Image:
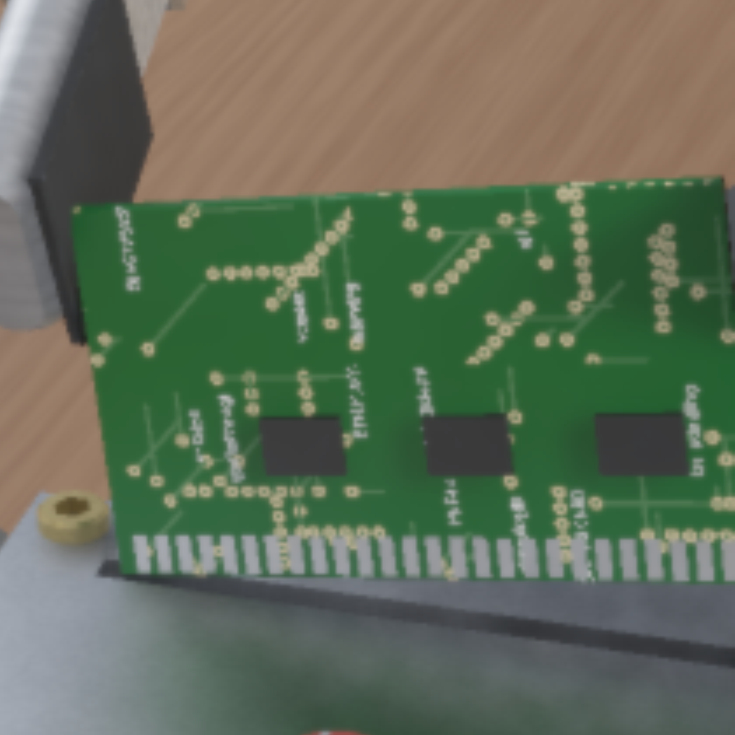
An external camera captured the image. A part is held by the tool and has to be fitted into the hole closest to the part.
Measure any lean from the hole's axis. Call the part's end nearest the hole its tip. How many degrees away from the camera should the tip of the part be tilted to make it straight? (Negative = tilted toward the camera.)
8°

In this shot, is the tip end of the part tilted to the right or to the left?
It's tilted to the right.

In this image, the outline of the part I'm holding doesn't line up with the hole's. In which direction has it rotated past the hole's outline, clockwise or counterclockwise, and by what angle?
Counterclockwise, 3°.

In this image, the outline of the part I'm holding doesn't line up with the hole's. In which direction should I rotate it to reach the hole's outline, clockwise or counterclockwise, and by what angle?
Clockwise, 3°.

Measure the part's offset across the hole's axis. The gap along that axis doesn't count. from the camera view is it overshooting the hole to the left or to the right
to the right
